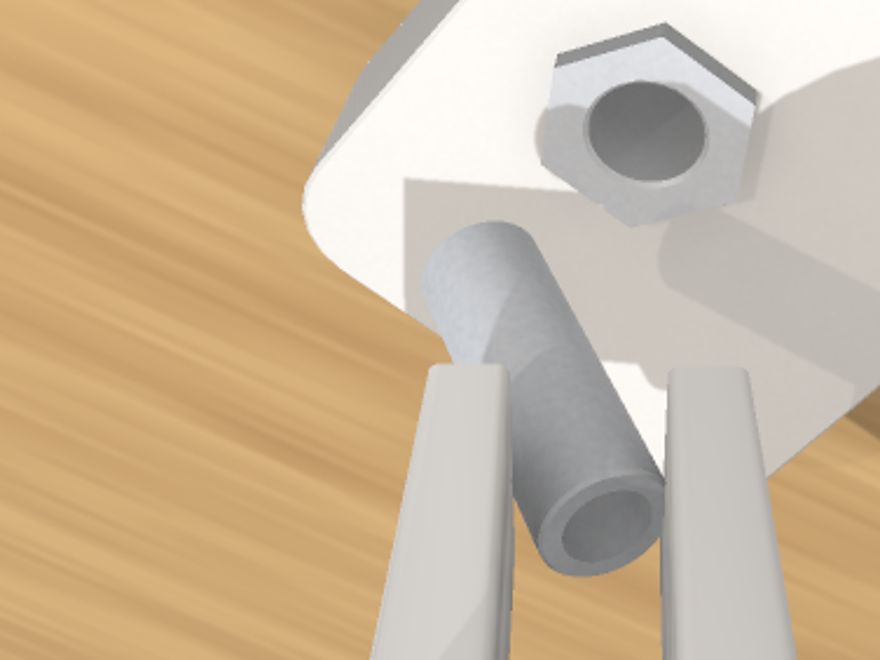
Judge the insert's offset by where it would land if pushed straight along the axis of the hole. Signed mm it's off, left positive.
11 mm

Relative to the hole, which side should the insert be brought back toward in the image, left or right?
Right

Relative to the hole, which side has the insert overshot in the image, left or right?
Left

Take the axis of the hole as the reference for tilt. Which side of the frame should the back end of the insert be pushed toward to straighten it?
Left

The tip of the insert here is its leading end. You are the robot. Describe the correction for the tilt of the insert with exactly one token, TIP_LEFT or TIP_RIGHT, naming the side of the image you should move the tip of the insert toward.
TIP_RIGHT

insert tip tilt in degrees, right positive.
-28.7

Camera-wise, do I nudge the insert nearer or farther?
nearer

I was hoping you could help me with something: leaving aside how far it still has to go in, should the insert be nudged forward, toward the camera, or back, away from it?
forward

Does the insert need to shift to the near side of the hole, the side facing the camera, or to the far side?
near
